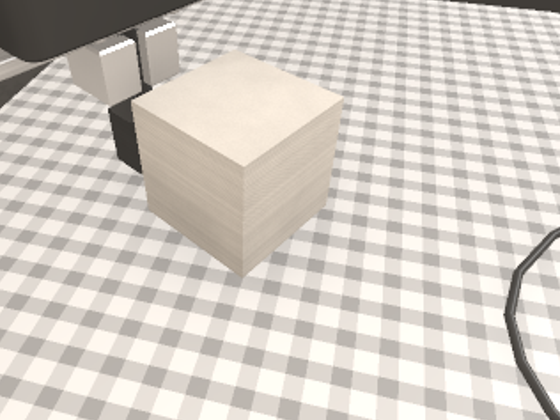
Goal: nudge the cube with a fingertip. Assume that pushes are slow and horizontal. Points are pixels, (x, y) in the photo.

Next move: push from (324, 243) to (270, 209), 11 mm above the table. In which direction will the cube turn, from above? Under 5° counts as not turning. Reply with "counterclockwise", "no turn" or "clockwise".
no turn
